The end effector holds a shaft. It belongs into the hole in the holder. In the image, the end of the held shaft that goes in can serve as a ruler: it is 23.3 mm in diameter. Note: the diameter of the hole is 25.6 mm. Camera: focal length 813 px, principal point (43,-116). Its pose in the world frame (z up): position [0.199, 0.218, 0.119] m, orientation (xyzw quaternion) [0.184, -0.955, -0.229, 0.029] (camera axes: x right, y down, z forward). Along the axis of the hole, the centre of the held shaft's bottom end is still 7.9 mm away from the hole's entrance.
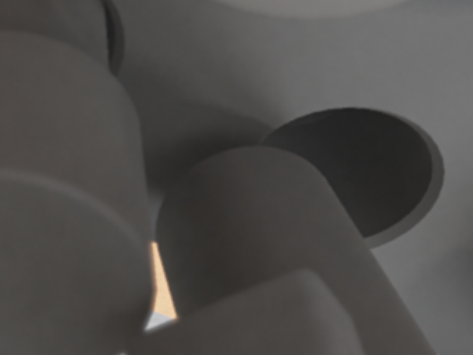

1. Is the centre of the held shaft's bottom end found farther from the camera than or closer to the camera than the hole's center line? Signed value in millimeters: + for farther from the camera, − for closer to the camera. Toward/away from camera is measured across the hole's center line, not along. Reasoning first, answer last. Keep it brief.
Tip at (246,226), hole at (338,185)
Gap along the axis ≈ 7.9 mm
Pushed straight in, it lands at (234,177)
Its miss has a component of 30.8 px closer to the camera
Scale that way ≈ 5.35 px/mm
Offset = 30.8 / 5.35 = 5.8 mm
Answer: -5.8
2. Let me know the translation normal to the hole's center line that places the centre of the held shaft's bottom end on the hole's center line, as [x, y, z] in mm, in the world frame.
[-13.5, -4.2, 0.0]
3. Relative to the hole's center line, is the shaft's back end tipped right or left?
right
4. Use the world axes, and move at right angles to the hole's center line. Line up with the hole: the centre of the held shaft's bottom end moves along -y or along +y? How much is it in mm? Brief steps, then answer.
Move right ≈ 12.9 mm, along [-0.75, -0.66, 0.00]
Move farther from the camera ≈ 5.8 mm, along [-0.66, 0.75, 0.00]
y: 12.9 × -0.66 + 5.8 × 0.75 = -4.2 mm
Answer: 4.2 mm -y
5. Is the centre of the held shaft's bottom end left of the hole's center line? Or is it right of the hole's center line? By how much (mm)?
12.9 mm left
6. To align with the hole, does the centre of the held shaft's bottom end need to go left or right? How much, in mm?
12.9 mm right
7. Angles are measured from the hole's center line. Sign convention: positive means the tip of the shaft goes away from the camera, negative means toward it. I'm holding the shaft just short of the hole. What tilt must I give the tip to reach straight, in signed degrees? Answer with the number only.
-8
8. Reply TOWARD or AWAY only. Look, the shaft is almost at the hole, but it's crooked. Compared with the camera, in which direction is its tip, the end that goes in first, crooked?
AWAY
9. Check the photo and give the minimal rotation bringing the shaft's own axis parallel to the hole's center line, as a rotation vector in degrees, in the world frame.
[-12, 1, 0]
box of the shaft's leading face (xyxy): [155, 146, 335, 300]
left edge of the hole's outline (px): (245,206)
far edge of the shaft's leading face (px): (270,294)
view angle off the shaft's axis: 42 degrees
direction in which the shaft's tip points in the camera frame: [-0.06, -0.28, 0.96]
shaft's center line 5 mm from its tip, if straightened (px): (254,259)
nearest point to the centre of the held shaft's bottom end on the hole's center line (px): (356,234)
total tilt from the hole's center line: 12 degrees
